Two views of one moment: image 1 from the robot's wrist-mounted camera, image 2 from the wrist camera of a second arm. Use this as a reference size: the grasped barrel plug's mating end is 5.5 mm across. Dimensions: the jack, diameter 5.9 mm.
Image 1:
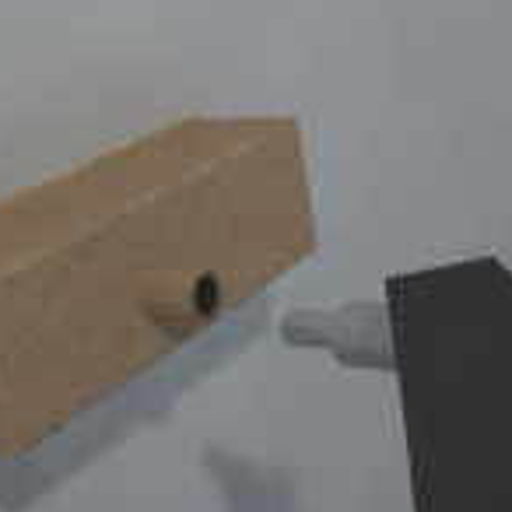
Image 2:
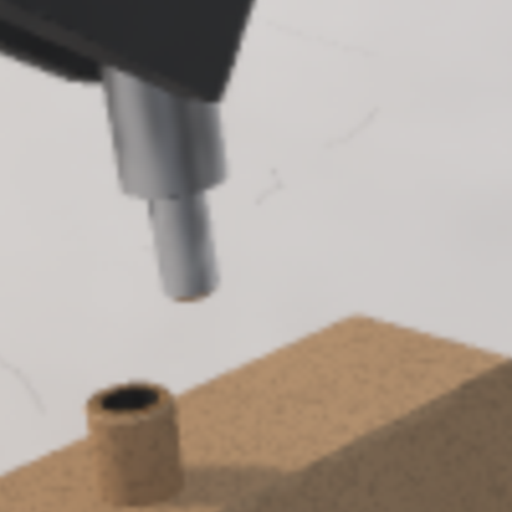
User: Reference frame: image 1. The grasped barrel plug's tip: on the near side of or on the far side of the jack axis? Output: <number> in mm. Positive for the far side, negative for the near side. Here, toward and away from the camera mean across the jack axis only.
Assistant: 6.6

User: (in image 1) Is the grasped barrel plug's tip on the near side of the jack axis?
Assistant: No

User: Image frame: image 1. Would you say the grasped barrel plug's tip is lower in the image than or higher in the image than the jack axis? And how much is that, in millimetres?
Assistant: 3.4 mm lower
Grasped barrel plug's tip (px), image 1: (288, 326)
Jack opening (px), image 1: (206, 296)
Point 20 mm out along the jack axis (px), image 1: (320, 305)
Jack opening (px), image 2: (129, 399)
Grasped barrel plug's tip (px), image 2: (192, 294)
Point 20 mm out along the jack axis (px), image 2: (103, 200)
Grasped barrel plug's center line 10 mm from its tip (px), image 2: (176, 191)
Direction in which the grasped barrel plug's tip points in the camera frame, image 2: [0.12, 0.86, 0.50]
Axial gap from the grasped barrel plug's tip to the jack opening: 10.8 mm
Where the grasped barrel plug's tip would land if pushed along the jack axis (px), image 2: (203, 399)
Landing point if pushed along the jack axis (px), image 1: (229, 320)

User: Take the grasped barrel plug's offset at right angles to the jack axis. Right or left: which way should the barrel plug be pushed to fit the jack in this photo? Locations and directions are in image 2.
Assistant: It should be pushed to the left.
